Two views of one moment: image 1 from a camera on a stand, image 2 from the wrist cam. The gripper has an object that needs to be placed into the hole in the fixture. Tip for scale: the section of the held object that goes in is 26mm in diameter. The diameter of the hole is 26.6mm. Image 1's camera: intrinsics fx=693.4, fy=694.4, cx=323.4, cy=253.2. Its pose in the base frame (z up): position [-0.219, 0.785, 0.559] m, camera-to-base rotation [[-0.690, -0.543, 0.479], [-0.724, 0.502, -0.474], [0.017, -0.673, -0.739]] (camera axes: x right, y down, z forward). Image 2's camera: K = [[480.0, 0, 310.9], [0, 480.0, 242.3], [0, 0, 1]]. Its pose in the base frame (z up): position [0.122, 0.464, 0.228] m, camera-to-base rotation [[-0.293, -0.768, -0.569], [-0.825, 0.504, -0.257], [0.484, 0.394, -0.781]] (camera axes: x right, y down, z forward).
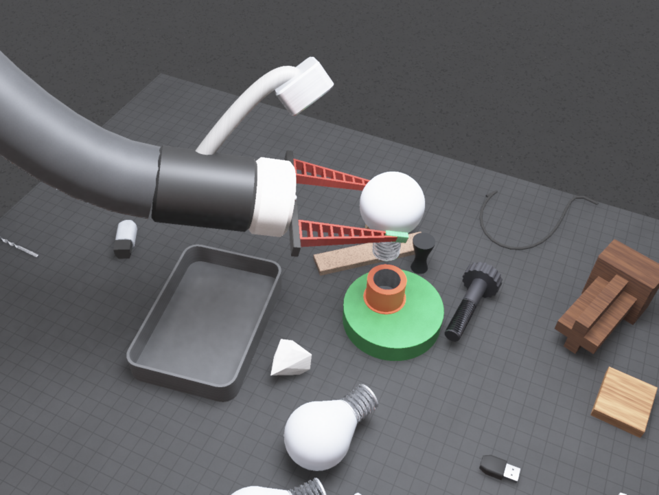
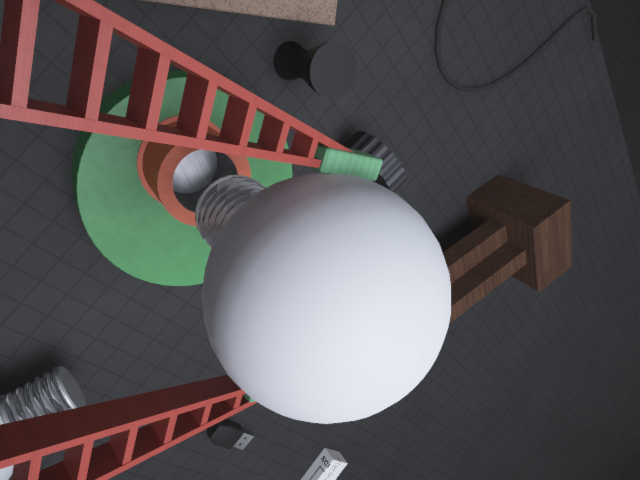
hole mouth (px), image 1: (387, 279)
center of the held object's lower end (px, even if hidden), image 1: (385, 251)
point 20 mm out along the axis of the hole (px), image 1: (388, 265)
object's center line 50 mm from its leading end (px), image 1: (391, 212)
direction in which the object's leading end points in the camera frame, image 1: [-0.03, 0.69, 0.73]
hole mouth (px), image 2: (206, 181)
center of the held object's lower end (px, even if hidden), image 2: (231, 211)
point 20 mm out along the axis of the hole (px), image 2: (223, 198)
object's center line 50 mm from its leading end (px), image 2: (306, 277)
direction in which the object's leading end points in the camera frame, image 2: [-0.50, -0.38, 0.78]
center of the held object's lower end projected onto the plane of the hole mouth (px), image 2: (197, 177)
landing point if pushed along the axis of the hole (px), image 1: (382, 278)

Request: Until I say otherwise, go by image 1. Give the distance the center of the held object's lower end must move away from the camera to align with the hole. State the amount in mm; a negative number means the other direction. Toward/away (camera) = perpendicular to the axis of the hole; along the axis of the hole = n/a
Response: -0.1

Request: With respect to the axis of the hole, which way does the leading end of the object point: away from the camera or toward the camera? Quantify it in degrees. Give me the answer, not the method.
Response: toward, 1°

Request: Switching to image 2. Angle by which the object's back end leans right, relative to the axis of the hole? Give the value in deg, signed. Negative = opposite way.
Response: 1

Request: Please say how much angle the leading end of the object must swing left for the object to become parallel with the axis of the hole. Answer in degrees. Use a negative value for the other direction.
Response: -1
